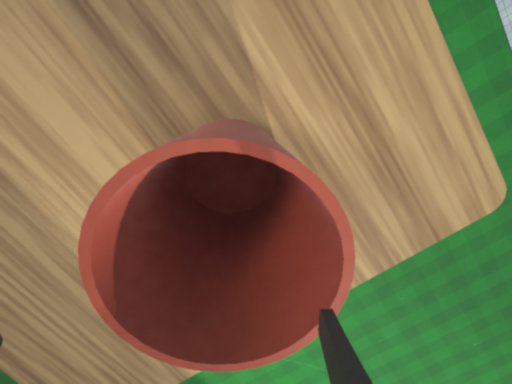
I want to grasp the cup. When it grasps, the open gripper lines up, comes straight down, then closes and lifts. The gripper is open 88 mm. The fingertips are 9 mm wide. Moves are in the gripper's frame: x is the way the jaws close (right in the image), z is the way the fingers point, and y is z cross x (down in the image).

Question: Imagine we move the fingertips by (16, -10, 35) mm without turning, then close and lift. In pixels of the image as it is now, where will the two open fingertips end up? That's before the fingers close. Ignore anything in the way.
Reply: (102, 235) and (345, 228)

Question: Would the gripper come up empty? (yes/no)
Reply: no

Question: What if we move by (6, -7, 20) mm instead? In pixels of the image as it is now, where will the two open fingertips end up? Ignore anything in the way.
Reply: (52, 264) and (326, 256)

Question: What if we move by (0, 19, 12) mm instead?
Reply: (41, 346) and (308, 337)
